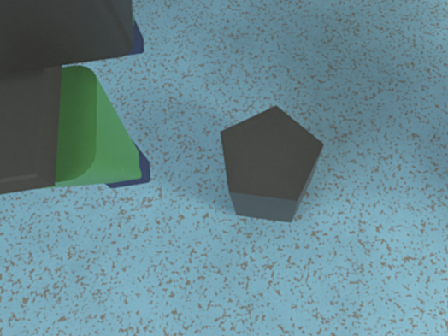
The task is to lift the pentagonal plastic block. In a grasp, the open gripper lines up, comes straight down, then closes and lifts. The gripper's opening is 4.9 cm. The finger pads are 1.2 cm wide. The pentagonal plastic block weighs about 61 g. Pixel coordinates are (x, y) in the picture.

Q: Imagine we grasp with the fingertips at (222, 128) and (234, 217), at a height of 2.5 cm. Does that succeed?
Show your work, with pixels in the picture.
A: Way in: clear.
The fingers overlap it by 1.7 cm from their tips.
Width at the pads: 3.4 cm
Once gripped, the pads press on it about 20° from head-on.
Weight: about 61 g
Center of mass: (269, 169), 2.0 cm horizontally from the middle of where it's gripped
The pads can hold that.
Answer: Yes
